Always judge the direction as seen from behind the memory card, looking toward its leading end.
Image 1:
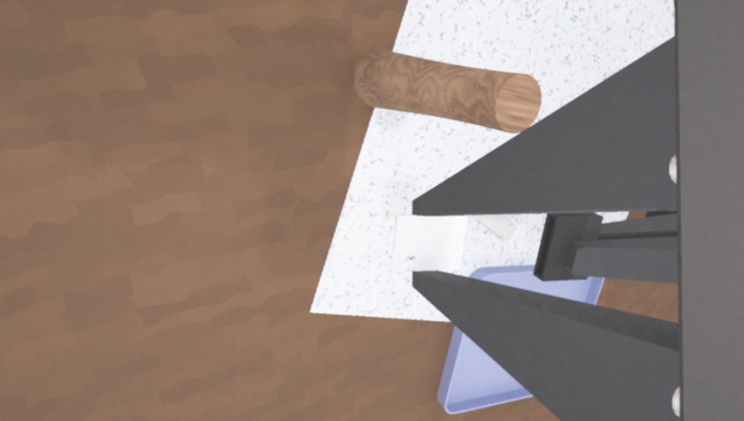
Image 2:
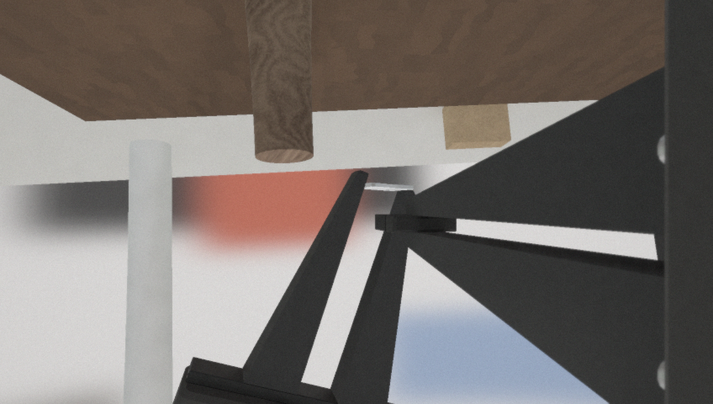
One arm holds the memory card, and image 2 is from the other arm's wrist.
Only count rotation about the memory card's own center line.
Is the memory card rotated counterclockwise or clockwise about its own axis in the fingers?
clockwise

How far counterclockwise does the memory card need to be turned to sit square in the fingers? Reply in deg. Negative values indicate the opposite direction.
16
